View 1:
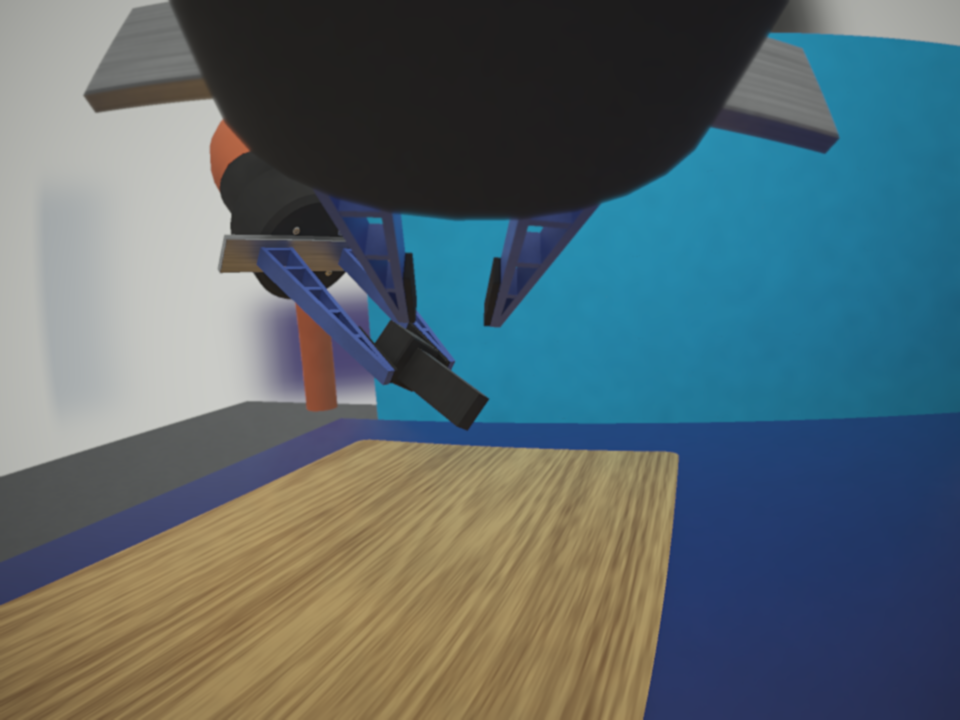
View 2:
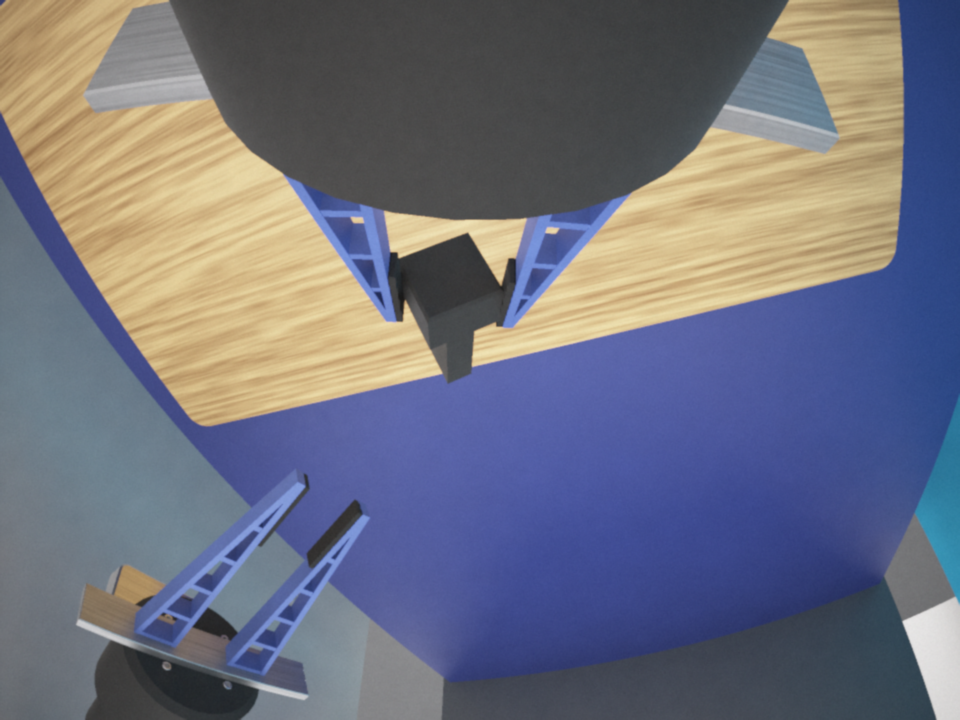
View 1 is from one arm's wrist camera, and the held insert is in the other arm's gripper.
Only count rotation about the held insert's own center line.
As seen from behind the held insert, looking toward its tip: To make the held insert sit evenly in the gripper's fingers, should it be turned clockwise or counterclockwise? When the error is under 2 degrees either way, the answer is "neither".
clockwise
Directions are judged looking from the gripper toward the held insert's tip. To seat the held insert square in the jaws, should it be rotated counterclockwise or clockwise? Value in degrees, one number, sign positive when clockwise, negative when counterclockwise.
+27.5
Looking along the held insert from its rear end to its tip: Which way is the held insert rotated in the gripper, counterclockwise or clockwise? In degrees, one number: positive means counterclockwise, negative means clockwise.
+27.5
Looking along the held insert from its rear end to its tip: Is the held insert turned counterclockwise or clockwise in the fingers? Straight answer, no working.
counterclockwise
